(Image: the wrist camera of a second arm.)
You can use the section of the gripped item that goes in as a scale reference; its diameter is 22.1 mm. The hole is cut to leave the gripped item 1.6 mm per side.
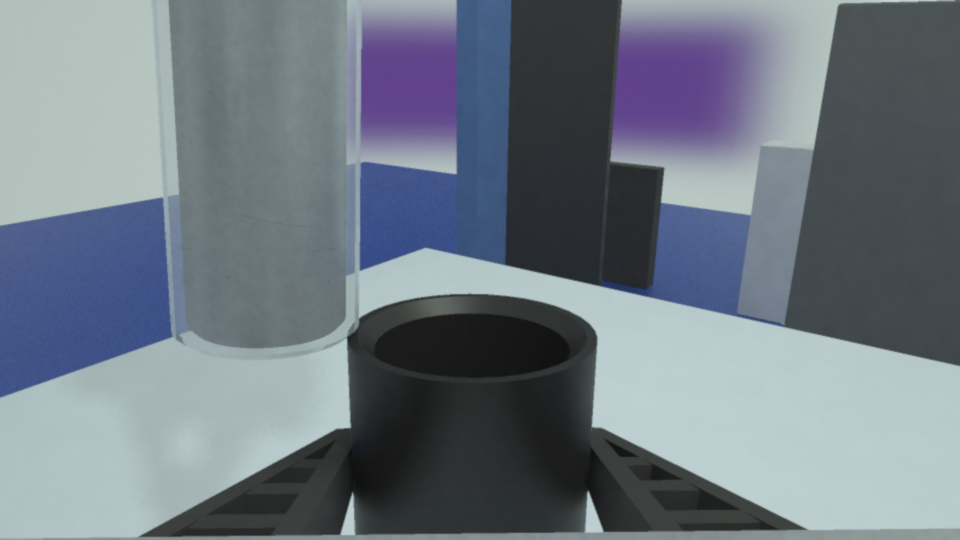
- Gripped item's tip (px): [269, 330]
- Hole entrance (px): [472, 330]
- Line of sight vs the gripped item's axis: 71°
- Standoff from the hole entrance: 0.6 mm

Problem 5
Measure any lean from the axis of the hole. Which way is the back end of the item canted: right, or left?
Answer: It's canted right.

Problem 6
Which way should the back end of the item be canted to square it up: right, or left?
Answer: It should be canted left.
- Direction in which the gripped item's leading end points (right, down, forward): [-0.05, 0.97, 0.23]

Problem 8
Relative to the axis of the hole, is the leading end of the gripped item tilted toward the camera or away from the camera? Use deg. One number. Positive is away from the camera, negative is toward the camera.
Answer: -2

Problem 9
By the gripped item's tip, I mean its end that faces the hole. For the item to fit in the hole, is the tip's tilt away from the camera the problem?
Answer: No
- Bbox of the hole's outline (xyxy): [373, 300, 570, 369]
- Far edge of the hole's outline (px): [459, 300]
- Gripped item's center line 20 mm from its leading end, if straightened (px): [257, 169]
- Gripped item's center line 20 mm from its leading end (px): [265, 169]
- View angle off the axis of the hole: 70°
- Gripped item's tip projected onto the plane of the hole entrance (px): [269, 335]
